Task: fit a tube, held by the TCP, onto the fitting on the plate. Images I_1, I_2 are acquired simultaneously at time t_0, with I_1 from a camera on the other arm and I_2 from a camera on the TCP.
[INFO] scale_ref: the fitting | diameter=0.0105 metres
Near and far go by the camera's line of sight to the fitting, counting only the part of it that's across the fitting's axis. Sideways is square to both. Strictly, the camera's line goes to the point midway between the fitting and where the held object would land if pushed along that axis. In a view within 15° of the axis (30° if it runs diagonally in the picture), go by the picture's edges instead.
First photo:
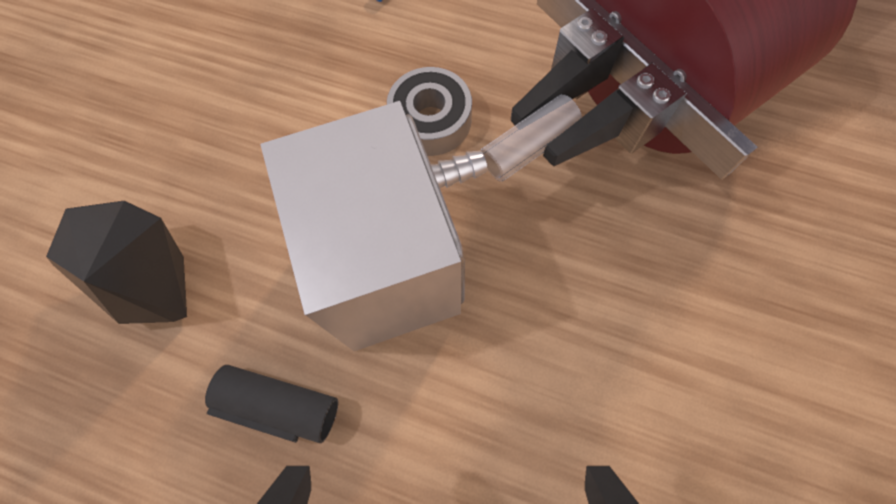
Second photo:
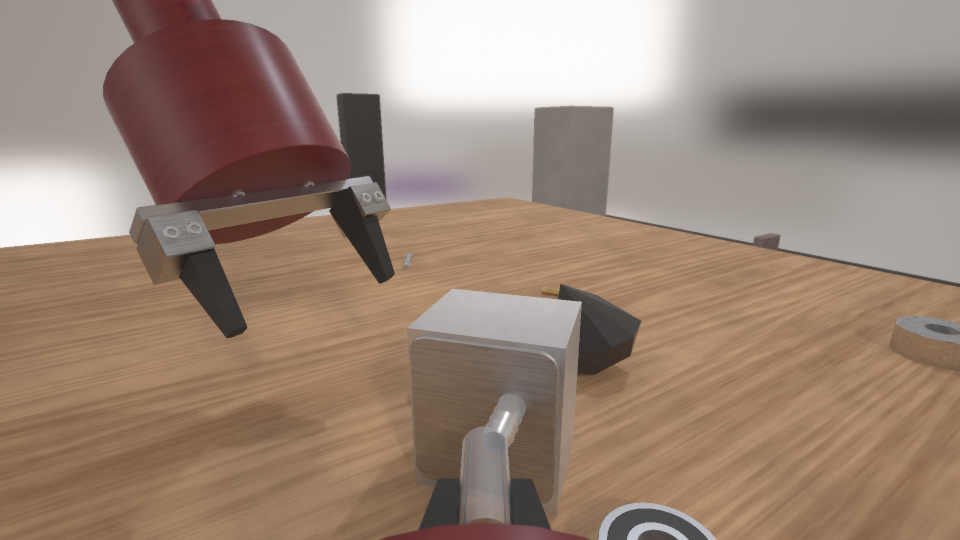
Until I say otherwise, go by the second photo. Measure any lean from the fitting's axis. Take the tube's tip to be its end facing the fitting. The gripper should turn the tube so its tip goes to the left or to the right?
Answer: So the tip goes to the right.

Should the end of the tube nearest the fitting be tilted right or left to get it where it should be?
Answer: right

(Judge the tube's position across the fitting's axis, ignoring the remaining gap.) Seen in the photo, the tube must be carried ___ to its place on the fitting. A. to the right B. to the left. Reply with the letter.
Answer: A

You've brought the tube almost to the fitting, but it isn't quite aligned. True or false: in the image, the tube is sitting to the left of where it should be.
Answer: True

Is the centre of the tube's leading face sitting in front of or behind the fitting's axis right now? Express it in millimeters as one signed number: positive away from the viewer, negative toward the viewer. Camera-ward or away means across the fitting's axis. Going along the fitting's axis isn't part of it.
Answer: +1

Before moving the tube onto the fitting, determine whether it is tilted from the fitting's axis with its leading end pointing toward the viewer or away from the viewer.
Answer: away

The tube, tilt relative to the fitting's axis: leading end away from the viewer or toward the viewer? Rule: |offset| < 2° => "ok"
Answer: away
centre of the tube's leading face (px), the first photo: x=491, y=165
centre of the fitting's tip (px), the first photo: x=483, y=161
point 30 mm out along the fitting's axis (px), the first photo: x=558, y=136
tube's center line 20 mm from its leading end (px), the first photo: x=533, y=136
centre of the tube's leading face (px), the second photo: x=484, y=445
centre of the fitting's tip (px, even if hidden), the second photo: x=495, y=442
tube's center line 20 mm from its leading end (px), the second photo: x=484, y=490
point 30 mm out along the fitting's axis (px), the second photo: x=463, y=511
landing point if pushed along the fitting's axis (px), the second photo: x=487, y=441
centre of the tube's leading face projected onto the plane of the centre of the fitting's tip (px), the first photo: x=486, y=167

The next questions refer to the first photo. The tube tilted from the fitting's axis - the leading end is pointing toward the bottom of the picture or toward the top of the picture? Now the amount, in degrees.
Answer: down, 16°

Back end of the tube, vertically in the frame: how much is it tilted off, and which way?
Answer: 16°, up

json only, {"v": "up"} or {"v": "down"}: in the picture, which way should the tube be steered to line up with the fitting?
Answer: {"v": "up"}

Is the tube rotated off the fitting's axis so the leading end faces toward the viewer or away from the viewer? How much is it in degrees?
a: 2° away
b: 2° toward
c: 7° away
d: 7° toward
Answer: d
